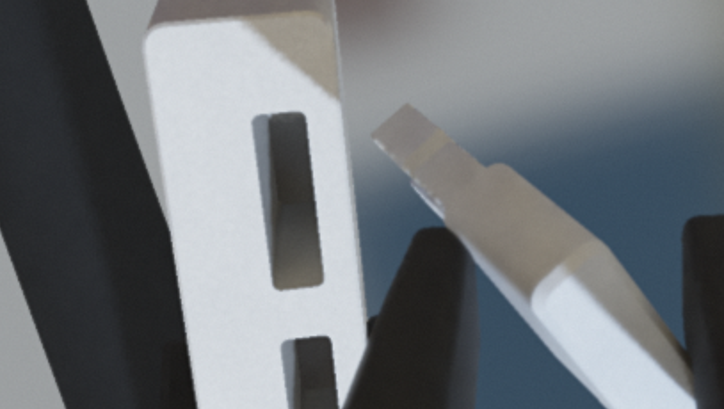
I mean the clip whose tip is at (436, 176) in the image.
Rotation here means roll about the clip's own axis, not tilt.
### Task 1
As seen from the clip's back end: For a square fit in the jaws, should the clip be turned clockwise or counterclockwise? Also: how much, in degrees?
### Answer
Clockwise, 31.1°
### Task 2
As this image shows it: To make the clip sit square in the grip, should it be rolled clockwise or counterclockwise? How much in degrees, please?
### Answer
Clockwise, 31.1°
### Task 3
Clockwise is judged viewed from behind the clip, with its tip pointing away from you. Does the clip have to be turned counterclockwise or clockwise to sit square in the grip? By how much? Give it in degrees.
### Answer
Clockwise, 31.1°
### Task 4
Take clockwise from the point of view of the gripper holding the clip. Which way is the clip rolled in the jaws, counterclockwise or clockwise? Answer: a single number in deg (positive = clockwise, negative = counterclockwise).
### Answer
-31.1
